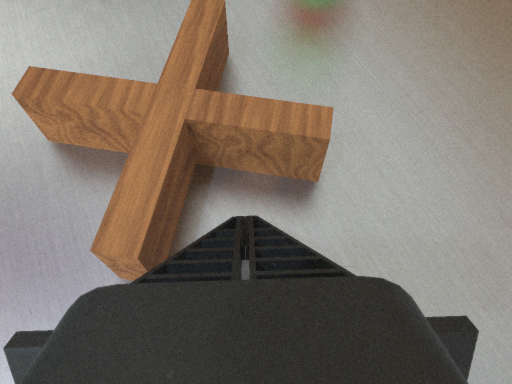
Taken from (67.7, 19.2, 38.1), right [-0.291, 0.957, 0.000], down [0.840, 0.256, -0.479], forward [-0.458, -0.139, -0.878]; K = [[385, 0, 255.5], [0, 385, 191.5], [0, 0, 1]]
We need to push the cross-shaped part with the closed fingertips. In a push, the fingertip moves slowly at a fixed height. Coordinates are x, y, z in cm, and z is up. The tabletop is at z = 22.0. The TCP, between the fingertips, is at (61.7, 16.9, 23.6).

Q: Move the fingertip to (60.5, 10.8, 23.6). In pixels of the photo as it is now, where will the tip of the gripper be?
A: (121, 163)

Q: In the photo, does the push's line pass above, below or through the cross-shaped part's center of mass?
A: Below it

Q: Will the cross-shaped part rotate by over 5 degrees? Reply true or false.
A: true

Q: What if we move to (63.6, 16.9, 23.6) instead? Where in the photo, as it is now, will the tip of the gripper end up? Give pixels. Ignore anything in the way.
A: (229, 267)

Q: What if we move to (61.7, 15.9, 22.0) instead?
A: (225, 231)

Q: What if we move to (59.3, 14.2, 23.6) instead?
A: (204, 160)

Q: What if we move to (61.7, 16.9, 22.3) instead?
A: (245, 235)

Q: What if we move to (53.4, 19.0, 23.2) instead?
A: (334, 95)

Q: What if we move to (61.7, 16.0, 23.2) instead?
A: (225, 221)

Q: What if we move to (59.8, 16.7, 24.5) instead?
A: (253, 172)
